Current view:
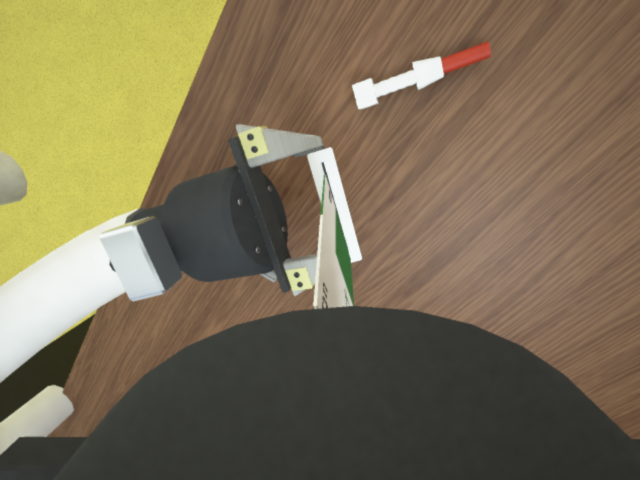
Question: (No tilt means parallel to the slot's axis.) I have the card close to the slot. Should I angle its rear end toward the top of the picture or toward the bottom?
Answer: Top
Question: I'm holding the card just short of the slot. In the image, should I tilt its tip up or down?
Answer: Down
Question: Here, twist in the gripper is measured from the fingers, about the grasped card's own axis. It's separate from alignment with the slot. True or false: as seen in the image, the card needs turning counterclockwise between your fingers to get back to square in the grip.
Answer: False
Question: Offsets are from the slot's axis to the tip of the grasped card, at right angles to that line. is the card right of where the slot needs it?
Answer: yes
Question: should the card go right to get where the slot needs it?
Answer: no
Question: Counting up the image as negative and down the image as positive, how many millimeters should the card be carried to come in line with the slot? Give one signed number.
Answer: -3.2 mm
